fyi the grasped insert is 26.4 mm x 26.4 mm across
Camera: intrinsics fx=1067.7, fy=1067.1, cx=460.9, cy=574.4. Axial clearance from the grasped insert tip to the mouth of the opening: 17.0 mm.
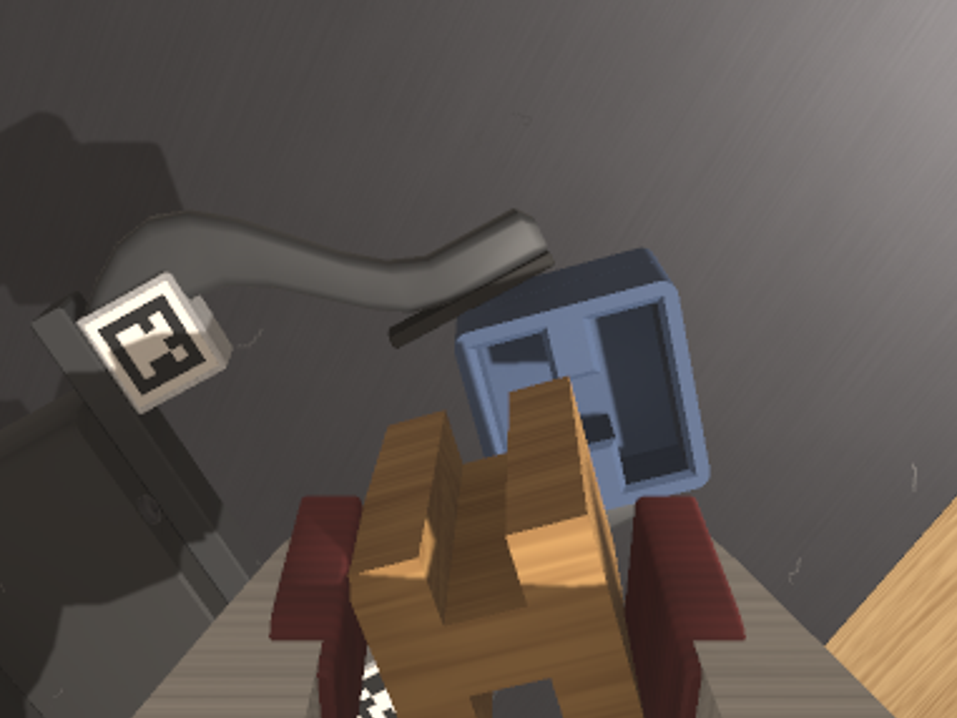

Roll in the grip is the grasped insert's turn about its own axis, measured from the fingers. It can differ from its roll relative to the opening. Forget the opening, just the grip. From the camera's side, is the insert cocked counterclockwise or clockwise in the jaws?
counterclockwise

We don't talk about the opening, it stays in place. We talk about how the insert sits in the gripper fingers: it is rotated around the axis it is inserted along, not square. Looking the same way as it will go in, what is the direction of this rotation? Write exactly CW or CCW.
CCW

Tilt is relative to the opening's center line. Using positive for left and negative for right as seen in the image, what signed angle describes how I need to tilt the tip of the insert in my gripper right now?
1.5°

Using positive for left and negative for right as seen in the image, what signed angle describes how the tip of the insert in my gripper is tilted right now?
-1.5°

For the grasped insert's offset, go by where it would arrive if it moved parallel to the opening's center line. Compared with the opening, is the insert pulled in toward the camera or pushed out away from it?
Pushed out

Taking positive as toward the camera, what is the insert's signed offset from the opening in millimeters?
-3 mm

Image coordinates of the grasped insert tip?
(503, 484)

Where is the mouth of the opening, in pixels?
(585, 413)

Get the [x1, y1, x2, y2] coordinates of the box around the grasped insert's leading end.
[394, 376, 608, 581]

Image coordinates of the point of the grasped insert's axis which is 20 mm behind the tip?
(501, 546)

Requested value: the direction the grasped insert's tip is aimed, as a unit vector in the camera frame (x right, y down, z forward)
[0.05, -0.47, 0.88]

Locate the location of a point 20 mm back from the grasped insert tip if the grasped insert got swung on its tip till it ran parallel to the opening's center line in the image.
(505, 547)

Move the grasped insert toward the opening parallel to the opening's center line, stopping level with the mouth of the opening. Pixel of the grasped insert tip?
(501, 441)

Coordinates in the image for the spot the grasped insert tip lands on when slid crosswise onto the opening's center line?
(595, 454)

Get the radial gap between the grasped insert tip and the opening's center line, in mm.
14
